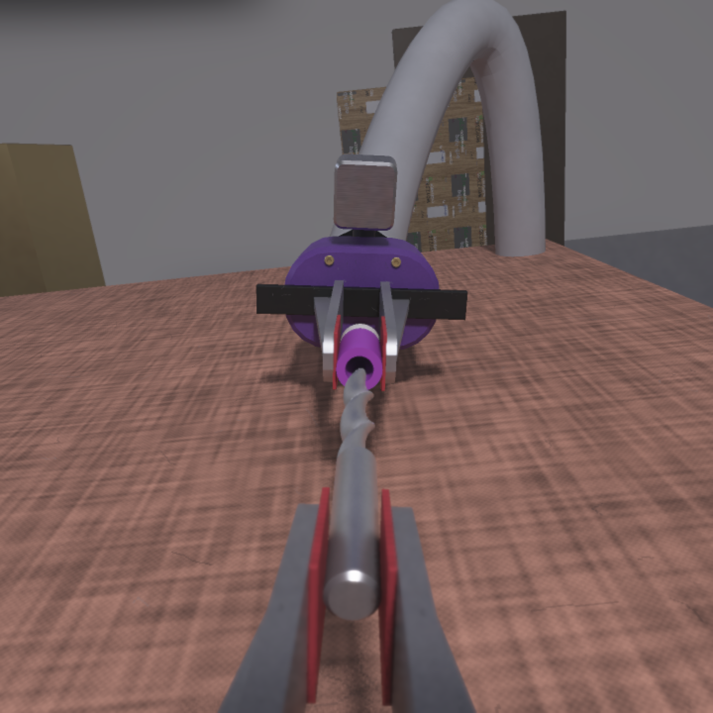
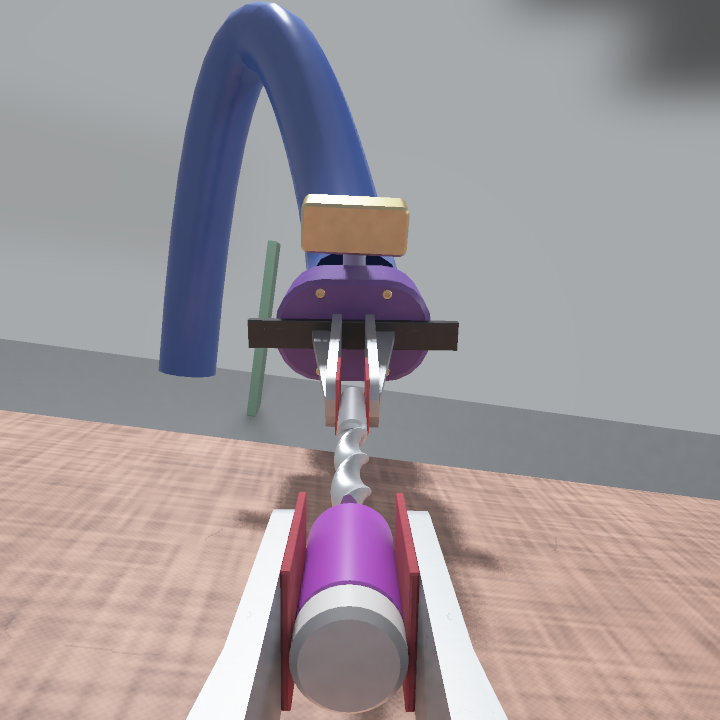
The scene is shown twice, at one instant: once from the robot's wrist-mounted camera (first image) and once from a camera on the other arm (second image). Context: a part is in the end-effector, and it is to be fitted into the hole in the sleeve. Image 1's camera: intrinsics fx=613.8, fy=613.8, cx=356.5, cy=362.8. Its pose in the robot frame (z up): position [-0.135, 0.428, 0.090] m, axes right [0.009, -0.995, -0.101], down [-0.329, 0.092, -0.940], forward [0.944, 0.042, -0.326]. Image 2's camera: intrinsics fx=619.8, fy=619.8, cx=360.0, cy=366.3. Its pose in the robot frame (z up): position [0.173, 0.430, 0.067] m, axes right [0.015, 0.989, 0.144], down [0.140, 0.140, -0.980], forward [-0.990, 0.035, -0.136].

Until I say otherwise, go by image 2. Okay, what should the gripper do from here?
It's lined up and straight, so push it straight in.
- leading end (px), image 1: (359, 381)
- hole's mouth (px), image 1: (359, 369)
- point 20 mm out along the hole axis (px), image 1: (358, 389)
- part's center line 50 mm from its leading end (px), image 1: (356, 447)
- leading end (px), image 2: (350, 515)
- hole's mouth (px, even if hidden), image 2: (350, 543)
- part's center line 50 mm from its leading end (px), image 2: (351, 443)
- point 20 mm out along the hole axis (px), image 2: (351, 501)
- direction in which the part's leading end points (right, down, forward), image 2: [0.01, 0.18, -0.98]
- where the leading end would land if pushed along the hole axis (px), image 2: (350, 543)
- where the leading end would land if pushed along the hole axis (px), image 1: (359, 369)
